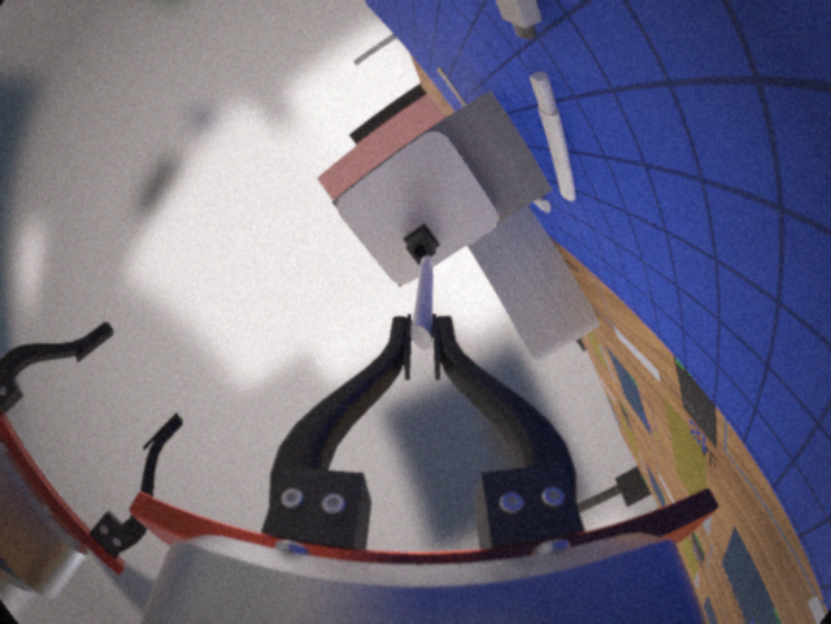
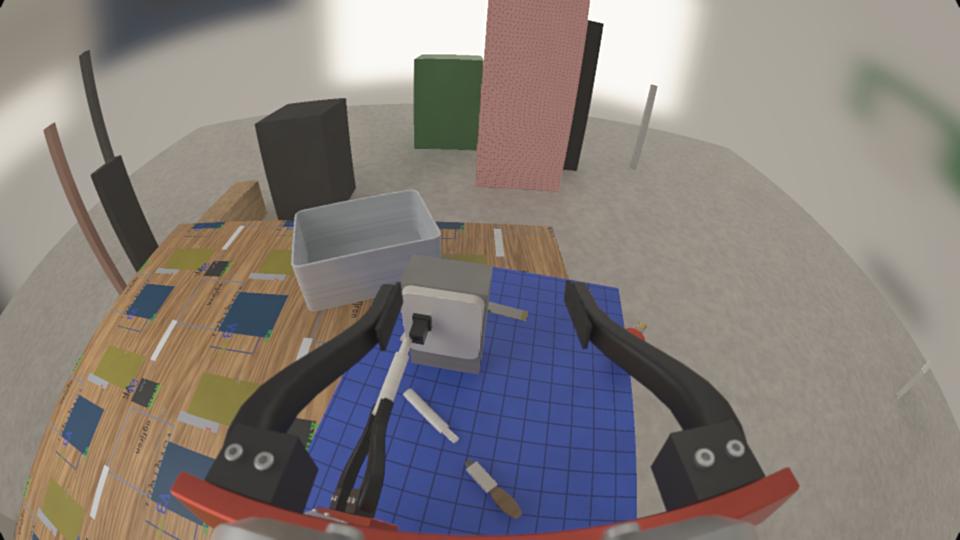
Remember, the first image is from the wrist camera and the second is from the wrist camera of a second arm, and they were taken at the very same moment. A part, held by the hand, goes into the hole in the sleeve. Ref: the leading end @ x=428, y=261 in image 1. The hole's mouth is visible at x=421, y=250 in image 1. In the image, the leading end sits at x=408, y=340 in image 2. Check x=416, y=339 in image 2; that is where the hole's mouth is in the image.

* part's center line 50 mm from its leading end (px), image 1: x=424, y=305
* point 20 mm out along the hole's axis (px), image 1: x=420, y=263
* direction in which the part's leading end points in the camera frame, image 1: [0.06, -0.48, 0.88]
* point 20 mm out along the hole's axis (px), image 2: x=409, y=358
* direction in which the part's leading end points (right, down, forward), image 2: [0.15, -0.61, 0.78]
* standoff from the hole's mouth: 2.2 mm
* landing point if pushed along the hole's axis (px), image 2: x=408, y=338
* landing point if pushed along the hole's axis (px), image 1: x=428, y=260
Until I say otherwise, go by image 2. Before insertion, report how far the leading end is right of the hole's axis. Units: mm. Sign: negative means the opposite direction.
-6.4
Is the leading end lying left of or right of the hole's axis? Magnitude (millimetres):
left, 6.4 mm
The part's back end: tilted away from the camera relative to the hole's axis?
no
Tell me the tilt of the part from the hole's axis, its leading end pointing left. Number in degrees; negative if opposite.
-1.0
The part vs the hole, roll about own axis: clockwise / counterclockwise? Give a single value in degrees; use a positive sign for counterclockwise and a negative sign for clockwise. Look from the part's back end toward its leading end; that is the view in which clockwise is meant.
-10.8
